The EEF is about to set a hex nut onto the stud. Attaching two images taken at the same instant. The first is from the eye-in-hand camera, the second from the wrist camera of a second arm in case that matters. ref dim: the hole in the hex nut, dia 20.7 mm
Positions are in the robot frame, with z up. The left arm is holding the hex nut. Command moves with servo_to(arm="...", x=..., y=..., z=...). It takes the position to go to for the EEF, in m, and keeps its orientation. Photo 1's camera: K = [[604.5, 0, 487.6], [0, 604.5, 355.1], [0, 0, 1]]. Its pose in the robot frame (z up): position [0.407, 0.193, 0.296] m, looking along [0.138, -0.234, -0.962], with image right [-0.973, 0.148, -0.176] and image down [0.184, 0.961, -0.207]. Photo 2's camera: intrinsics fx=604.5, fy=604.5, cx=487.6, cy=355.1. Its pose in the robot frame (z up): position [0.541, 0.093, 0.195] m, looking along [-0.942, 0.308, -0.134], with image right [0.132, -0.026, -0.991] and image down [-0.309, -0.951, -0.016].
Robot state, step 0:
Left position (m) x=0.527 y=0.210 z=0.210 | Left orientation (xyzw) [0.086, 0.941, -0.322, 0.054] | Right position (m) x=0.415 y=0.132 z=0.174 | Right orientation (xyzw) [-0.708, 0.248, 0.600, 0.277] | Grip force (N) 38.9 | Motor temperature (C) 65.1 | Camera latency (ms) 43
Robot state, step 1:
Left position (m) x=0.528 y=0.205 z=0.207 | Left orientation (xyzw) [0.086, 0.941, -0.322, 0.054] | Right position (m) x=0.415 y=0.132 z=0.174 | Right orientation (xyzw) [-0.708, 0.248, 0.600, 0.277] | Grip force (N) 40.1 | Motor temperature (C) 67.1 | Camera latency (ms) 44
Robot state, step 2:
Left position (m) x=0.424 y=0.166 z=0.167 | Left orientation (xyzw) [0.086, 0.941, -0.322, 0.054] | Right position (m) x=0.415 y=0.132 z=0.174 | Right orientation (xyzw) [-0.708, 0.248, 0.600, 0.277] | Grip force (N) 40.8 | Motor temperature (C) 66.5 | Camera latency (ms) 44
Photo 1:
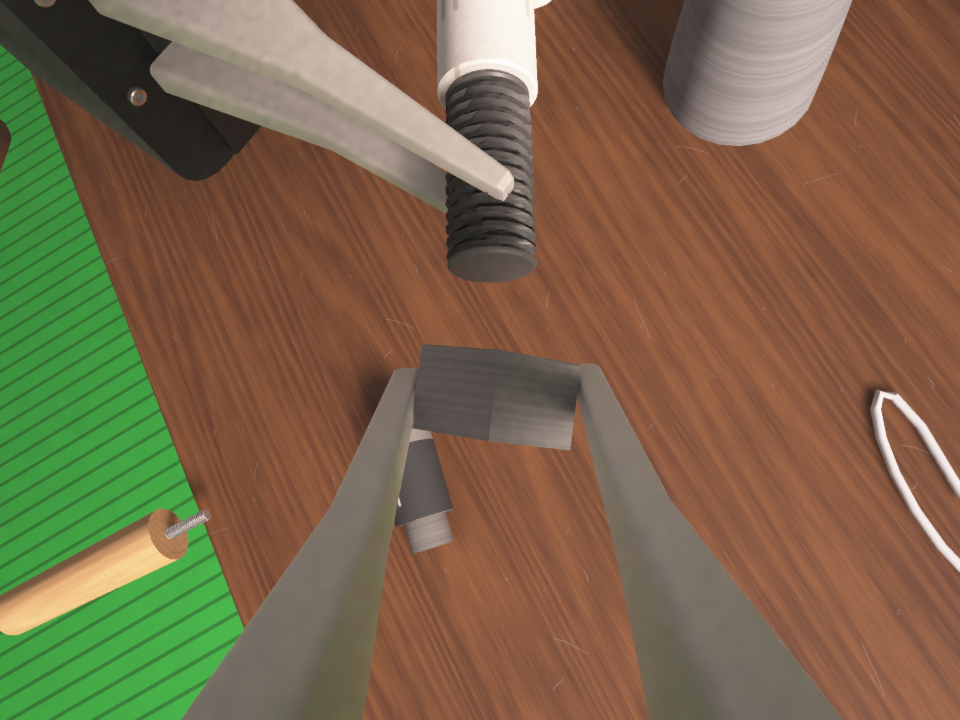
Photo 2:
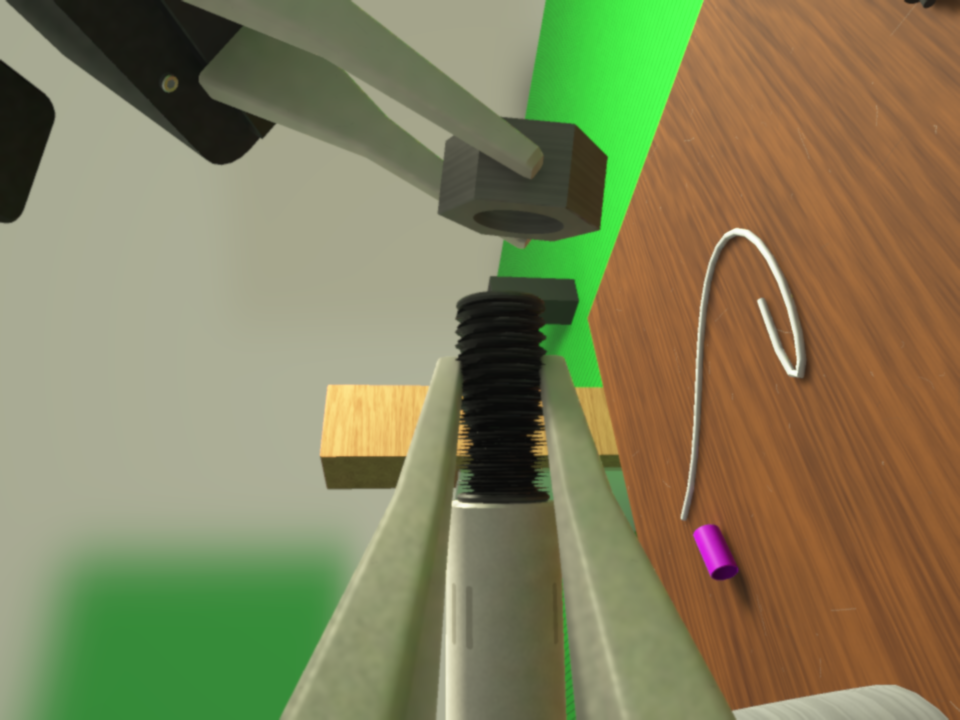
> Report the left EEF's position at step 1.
x=0.528 y=0.205 z=0.207
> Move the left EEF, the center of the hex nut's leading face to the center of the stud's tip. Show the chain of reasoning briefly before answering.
Now at x=0.424 y=0.166 z=0.167
Move by x=-0.002 y=-0.019 z=0.005
x: 0.424 - 0.002 = 0.422
y: 0.166 - 0.019 = 0.147
z: 0.167 + 0.005 = 0.172
Answer: servo_to(arm="left", x=0.422, y=0.147, z=0.172)
